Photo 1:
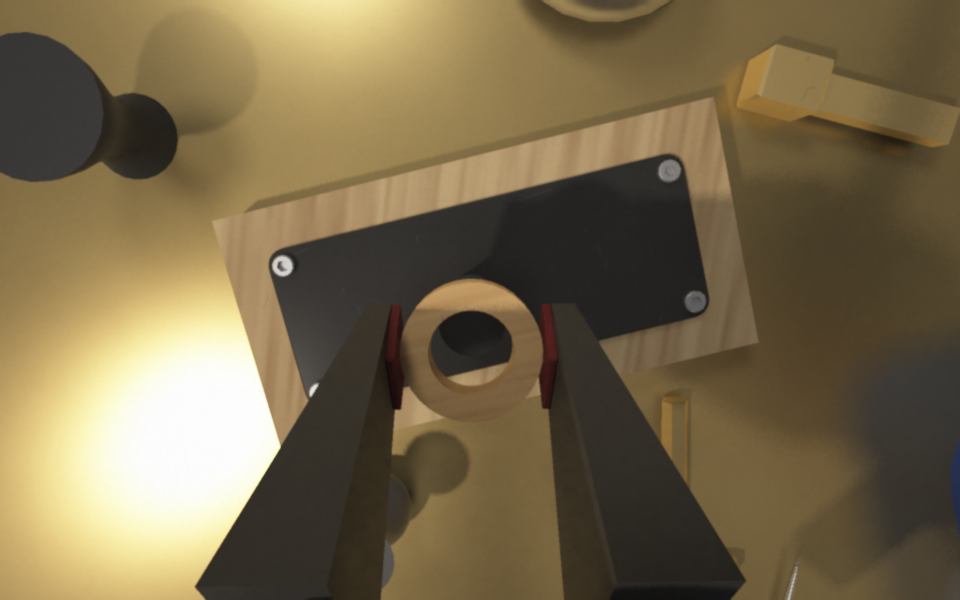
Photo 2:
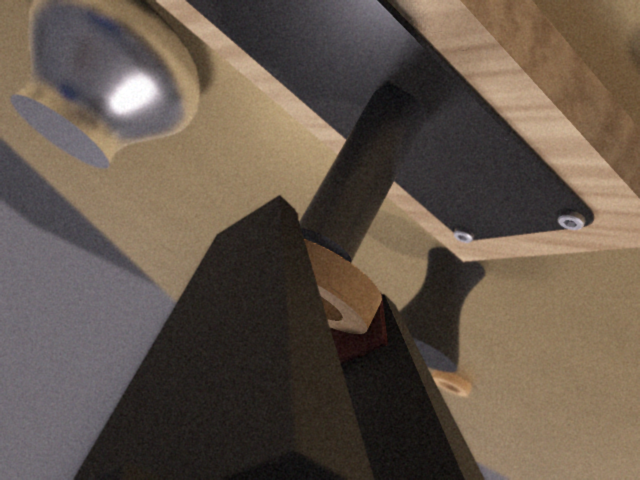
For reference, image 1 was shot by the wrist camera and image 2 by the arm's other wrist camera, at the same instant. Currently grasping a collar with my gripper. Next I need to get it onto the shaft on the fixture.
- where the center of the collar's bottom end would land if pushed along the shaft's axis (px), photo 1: [471, 340]
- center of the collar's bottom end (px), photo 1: [471, 345]
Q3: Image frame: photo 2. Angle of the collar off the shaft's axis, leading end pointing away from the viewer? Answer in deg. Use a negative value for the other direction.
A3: 0
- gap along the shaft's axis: 6 mm
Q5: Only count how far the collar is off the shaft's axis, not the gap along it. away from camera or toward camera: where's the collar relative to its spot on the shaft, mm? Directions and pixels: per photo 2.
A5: toward camera, 3 mm
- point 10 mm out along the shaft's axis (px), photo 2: [302, 282]
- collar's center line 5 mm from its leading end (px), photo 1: [471, 350]
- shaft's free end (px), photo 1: [471, 323]
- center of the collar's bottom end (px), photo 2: [321, 270]
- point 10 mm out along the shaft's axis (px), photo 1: [472, 331]
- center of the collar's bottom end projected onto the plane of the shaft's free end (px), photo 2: [333, 248]
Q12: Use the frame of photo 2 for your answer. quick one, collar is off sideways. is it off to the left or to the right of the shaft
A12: to the right
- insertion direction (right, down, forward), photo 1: [-0.02, -0.13, 0.99]
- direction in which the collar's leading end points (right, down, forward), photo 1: [-0.02, -0.13, 0.99]
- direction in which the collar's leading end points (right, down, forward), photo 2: [0.46, -0.82, 0.34]
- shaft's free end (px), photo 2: [321, 247]
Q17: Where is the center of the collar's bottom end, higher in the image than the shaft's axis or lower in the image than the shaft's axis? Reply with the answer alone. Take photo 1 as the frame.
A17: lower
